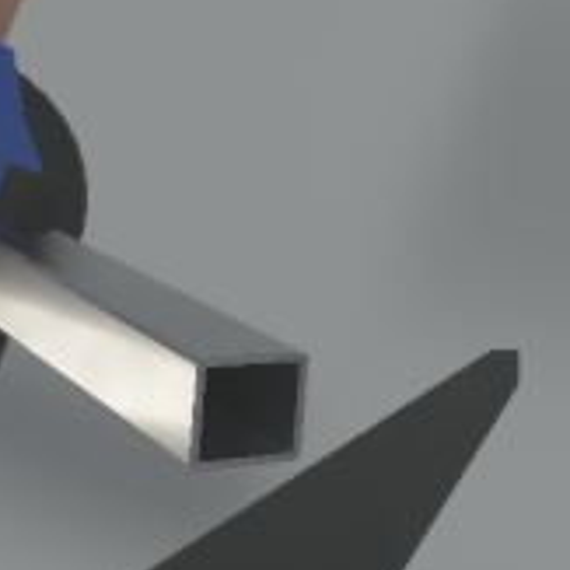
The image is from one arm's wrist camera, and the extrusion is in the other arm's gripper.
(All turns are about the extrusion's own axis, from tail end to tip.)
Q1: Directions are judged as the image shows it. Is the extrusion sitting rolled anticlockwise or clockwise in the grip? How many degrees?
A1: 16° anticlockwise
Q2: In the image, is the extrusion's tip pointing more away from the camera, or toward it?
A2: Toward
